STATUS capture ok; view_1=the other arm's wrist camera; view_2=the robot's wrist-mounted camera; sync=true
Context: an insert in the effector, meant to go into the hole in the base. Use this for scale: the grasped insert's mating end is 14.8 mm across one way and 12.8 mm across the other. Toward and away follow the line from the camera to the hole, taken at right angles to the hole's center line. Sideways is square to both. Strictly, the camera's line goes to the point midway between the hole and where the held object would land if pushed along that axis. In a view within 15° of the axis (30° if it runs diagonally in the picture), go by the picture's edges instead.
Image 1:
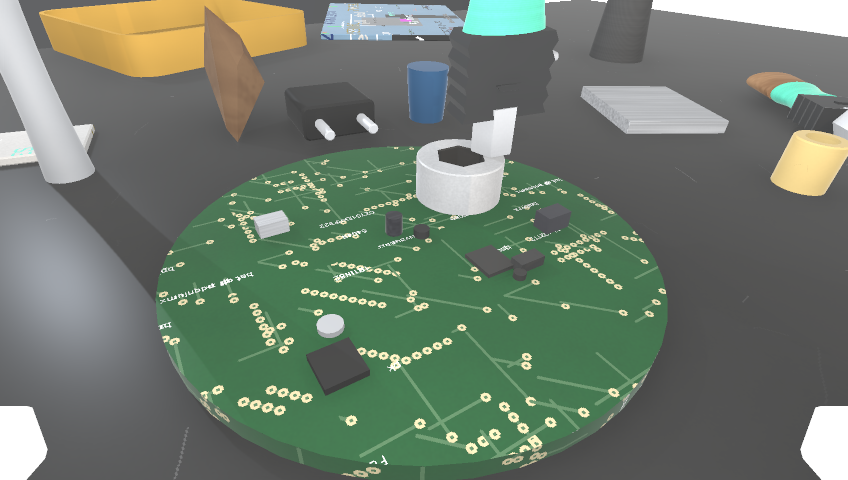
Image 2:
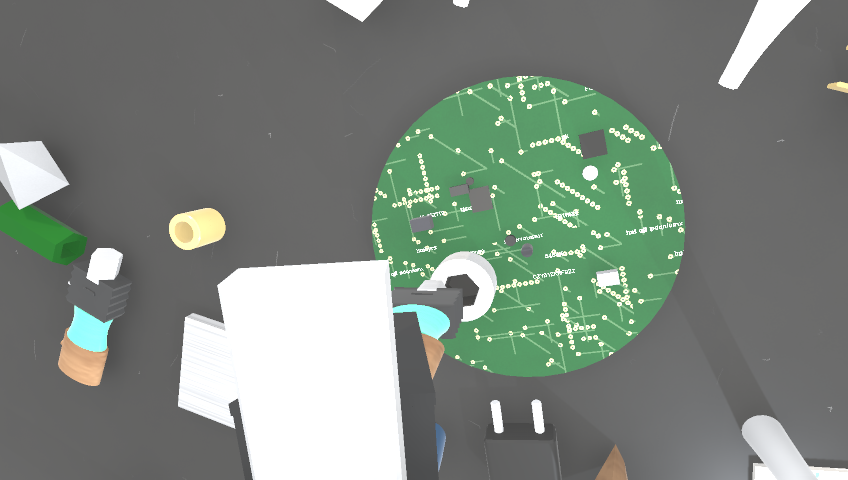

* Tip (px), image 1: [490, 147]
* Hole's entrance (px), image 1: [460, 155]
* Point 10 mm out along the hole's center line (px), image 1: [463, 125]
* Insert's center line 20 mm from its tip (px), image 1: [497, 87]
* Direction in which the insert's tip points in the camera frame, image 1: [-0.01, 0.78, 0.62]
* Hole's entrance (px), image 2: [460, 291]
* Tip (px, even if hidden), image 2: [434, 294]
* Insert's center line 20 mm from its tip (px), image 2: [424, 308]
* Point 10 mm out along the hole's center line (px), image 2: [456, 298]
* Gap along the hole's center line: 1 mm
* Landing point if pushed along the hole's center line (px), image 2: [434, 293]
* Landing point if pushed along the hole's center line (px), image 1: [490, 149]
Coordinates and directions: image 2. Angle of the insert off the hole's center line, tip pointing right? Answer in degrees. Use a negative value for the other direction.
0
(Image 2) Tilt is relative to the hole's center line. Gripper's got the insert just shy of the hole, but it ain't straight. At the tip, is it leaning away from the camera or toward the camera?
Away
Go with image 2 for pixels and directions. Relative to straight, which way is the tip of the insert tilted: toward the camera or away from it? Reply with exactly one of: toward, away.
away
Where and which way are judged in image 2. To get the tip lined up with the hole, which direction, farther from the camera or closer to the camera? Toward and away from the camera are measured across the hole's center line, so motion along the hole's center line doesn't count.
Closer
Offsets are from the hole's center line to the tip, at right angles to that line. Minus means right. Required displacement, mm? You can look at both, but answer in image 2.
-9 mm
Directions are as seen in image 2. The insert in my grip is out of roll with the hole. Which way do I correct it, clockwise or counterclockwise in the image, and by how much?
Counterclockwise, by 11°.
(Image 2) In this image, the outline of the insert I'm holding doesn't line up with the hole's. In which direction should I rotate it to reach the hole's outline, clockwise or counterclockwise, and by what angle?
Counterclockwise, 11°.
